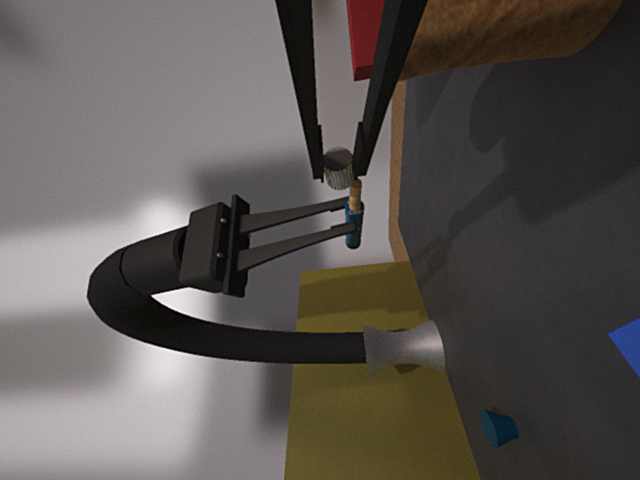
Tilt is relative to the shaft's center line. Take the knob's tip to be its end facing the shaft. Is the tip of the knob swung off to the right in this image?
Yes.
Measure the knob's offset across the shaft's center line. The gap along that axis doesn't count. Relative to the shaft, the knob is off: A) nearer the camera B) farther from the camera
B
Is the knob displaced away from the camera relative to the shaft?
Yes
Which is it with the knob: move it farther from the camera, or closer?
Move it closer to the camera, 3 mm.
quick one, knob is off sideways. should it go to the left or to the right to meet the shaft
to the right
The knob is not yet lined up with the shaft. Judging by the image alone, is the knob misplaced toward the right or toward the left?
Toward the left
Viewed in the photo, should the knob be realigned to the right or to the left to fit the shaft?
Right
